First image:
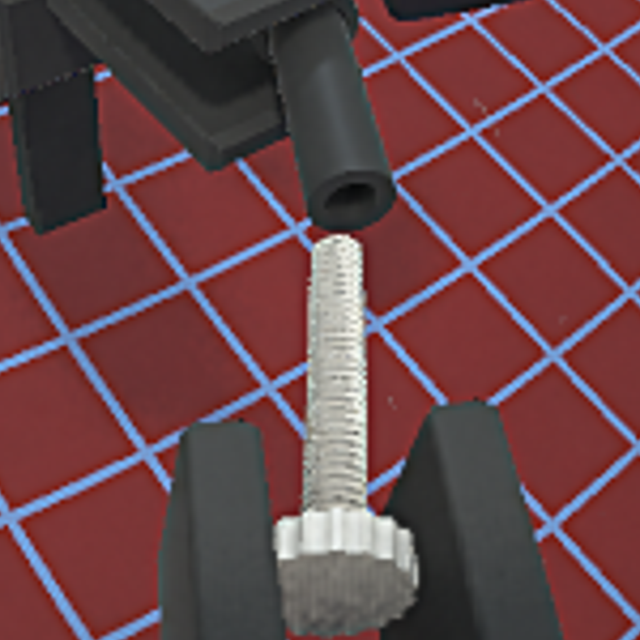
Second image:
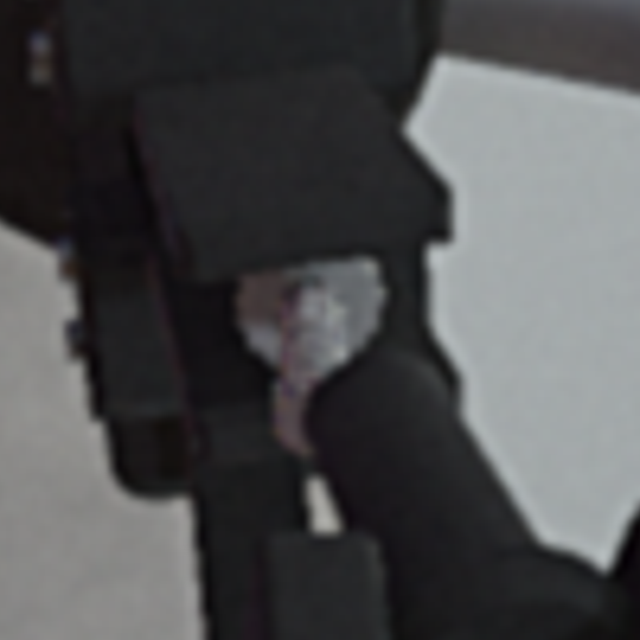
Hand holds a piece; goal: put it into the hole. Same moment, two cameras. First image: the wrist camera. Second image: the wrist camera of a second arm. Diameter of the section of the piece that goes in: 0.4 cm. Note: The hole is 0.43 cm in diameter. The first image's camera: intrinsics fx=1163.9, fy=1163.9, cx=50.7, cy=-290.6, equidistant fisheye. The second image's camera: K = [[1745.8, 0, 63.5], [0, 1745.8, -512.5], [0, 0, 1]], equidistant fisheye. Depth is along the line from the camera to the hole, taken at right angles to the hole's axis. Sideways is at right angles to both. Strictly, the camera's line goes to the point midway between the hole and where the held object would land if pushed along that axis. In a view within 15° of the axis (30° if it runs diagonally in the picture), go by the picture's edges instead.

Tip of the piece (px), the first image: (336, 253)
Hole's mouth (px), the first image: (351, 202)
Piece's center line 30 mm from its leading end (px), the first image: (332, 571)
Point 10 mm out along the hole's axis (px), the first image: (376, 300)
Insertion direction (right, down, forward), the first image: [0.01, -0.38, 0.92]
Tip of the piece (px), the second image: (314, 419)
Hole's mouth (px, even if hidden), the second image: (374, 415)
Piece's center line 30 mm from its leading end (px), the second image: (309, 297)
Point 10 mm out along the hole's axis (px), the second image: (335, 337)
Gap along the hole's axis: 0.3 cm
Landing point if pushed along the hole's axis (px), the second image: (326, 446)
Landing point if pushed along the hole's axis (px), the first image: (329, 224)
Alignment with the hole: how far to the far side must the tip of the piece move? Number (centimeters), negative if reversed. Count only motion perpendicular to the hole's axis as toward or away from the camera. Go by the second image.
-0.1
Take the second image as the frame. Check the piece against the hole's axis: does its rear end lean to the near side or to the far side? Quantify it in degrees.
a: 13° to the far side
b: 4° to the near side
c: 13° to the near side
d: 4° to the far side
a
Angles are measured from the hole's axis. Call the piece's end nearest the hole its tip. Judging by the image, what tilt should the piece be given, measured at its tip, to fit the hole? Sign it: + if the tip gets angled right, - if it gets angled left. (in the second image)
5°
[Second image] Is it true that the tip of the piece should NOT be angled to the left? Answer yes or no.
yes
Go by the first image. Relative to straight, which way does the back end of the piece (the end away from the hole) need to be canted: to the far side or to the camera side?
Far side
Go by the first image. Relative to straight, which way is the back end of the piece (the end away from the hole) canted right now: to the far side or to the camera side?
Camera side
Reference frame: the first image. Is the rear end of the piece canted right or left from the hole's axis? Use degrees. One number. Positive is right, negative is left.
-7
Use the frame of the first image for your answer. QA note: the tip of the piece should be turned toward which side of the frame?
Left
